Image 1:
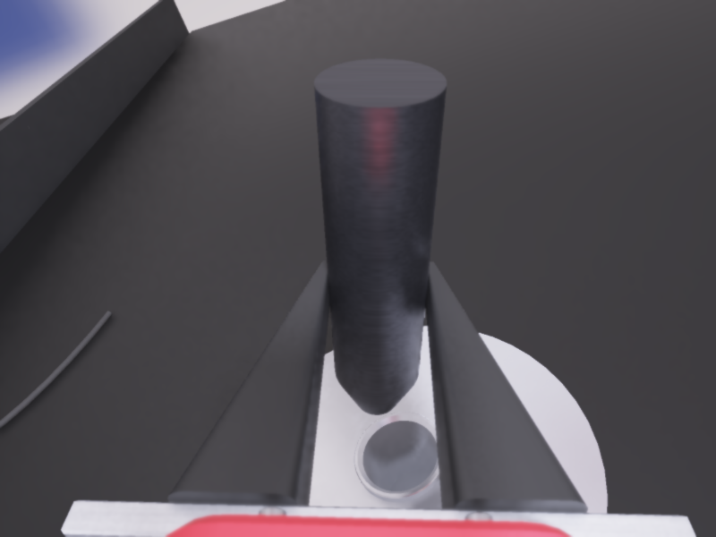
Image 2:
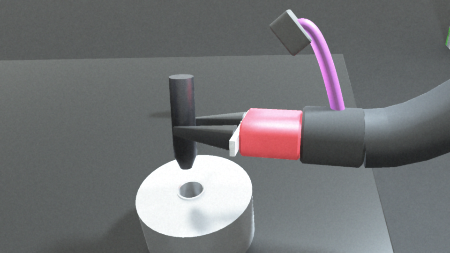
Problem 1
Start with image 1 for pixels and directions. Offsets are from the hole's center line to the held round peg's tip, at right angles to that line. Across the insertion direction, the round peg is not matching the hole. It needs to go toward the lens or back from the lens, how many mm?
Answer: Toward the lens, 1 mm.
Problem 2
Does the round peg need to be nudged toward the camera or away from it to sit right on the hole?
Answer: Toward it
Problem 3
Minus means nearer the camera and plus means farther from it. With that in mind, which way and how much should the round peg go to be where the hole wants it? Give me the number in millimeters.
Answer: -1 mm
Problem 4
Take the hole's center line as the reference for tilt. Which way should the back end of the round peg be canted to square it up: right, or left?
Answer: It should be canted left.
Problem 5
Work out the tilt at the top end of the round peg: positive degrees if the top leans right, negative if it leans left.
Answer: +14°
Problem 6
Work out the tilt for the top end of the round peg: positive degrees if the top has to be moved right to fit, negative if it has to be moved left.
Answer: -14°
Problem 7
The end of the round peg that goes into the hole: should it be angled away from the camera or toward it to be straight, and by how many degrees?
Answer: Toward the camera, 6°
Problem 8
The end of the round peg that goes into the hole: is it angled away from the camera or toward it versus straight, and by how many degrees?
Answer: Away from the camera, 6°
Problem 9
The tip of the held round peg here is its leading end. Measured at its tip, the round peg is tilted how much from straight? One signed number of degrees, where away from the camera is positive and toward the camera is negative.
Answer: +6°
